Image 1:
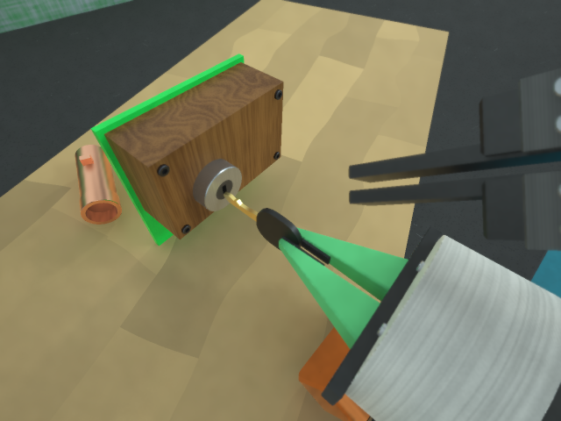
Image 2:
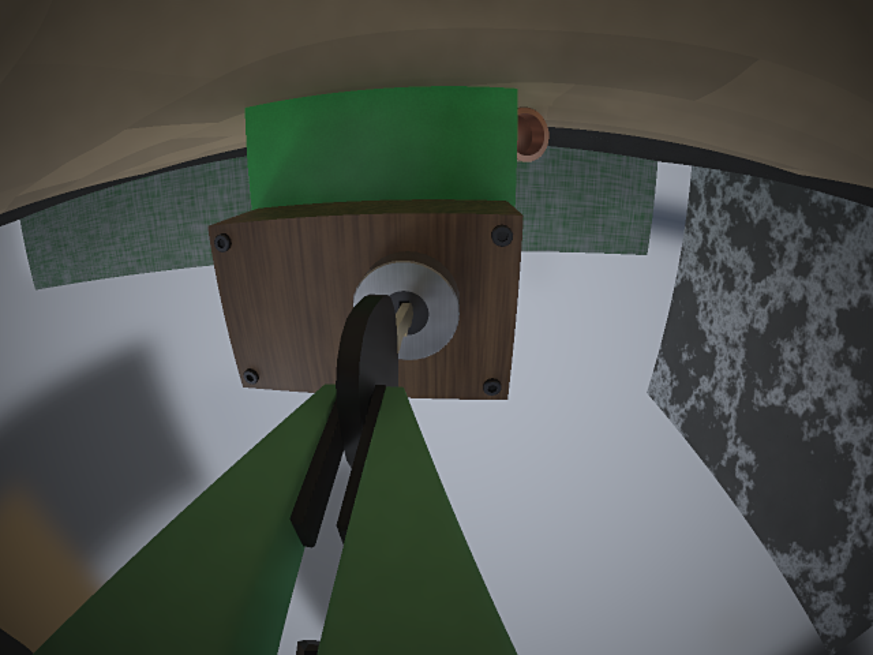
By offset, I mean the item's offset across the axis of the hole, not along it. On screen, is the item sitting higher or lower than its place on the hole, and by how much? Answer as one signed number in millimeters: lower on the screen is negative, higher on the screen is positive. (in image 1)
-1.7 mm
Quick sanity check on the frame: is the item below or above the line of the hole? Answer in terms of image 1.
Below
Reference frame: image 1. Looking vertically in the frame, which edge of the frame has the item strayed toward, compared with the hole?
The bottom edge
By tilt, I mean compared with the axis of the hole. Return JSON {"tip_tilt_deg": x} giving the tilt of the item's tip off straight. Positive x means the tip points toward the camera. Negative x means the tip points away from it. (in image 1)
{"tip_tilt_deg": 6}
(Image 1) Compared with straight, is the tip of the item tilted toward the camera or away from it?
The tip is tilted 6° toward the camera.
